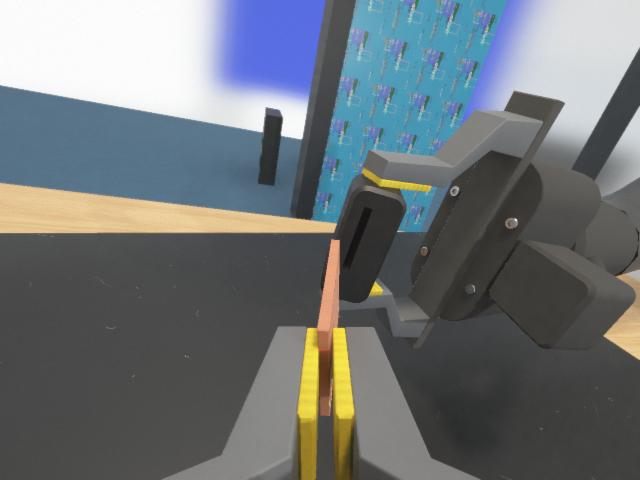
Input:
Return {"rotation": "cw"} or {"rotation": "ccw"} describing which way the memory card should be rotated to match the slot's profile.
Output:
{"rotation": "cw"}

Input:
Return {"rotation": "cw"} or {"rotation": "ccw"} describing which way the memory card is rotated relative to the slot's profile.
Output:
{"rotation": "ccw"}

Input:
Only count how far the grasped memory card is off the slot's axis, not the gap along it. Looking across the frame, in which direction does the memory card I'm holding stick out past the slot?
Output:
To the left.

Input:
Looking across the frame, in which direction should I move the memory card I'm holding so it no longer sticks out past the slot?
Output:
To the right.

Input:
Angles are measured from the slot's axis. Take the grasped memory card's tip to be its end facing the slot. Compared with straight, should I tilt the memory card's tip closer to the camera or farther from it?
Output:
Farther from the camera.

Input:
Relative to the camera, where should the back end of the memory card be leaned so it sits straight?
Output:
Toward the camera
